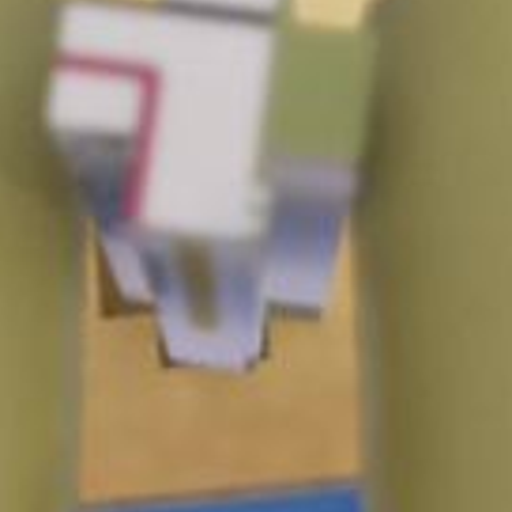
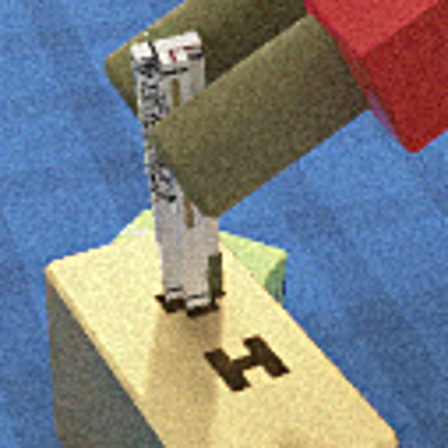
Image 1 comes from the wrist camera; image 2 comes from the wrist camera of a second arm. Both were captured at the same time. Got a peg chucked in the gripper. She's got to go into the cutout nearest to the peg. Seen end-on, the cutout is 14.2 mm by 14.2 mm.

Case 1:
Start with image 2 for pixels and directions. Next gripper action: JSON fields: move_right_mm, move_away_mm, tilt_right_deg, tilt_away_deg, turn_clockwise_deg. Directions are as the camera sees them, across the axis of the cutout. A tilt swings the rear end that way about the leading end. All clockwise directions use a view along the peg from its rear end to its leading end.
{"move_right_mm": -0.4, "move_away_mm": -1.6, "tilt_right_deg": 5, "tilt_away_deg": 6, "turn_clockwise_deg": -14}

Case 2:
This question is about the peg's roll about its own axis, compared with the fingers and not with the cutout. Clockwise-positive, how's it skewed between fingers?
+8°
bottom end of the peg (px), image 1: [227, 268]
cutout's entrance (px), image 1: [205, 252]
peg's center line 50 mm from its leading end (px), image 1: [217, 122]
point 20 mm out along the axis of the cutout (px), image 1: [223, 247]
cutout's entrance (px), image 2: [190, 295]
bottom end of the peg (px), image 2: [192, 285]
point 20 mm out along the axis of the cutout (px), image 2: [191, 216]
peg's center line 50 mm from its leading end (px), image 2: [171, 89]
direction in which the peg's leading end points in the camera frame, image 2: [0.04, 0.80, 0.60]
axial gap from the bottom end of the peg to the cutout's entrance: 1.4 mm
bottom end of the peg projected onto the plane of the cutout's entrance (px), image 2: [192, 290]
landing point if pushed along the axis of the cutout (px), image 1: [226, 268]

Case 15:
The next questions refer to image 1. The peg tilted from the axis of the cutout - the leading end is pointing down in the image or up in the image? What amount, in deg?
down, 7°
